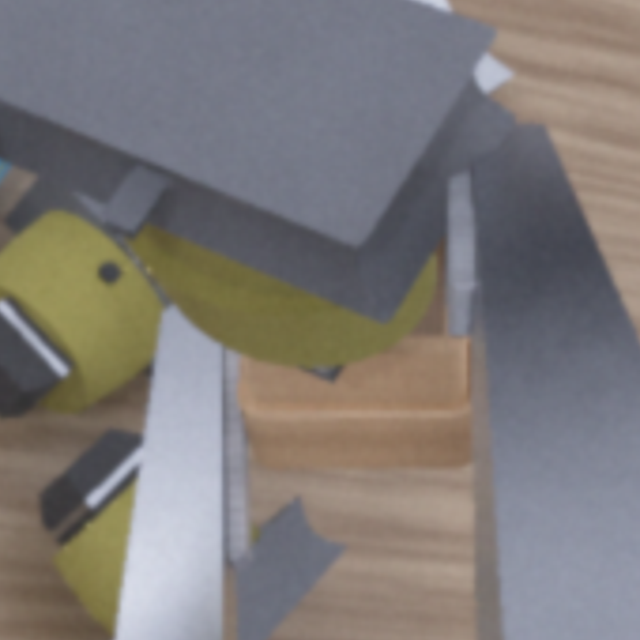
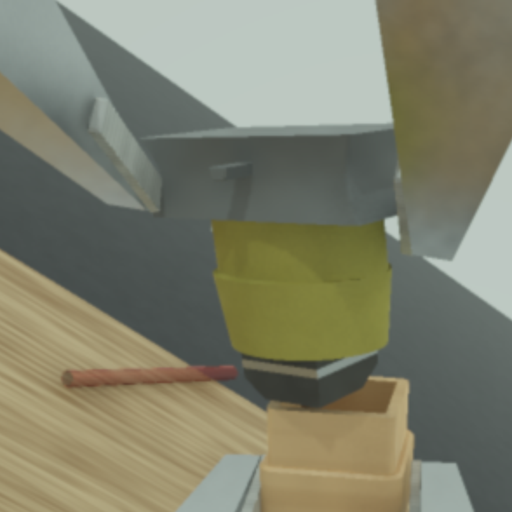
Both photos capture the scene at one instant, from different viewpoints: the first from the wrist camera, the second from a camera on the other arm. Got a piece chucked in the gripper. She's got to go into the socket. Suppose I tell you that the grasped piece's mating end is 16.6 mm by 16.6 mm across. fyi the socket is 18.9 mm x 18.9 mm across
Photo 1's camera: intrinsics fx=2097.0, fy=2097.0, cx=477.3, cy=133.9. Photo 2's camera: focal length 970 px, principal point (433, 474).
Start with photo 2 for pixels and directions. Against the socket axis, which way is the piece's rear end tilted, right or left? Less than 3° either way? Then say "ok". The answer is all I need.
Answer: left

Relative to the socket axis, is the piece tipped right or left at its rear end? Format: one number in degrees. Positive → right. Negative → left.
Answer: -6

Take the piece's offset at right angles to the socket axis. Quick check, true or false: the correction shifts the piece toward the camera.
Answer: False

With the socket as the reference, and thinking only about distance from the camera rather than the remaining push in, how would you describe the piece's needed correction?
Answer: Further from the camera

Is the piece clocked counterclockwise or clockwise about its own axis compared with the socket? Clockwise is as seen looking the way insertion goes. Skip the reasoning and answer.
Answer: clockwise

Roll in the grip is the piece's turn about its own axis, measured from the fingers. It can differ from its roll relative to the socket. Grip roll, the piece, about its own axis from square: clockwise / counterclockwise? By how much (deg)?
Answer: clockwise, 28°
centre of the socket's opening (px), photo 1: (354, 257)
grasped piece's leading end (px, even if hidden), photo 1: (314, 307)
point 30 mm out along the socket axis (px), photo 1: (328, 89)
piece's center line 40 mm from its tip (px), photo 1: (221, 78)
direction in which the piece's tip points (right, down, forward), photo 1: [0.14, 0.56, 0.82]
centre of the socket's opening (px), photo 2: (341, 393)
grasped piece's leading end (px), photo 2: (314, 393)
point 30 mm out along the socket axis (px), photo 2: (343, 227)
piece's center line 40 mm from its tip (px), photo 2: (289, 157)
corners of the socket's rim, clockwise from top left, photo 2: (300, 374), (397, 381), (385, 413), (279, 406)
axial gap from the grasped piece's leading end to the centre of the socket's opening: 1.9 mm
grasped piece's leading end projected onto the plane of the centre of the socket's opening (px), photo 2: (314, 404)
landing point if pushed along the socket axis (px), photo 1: (316, 316)
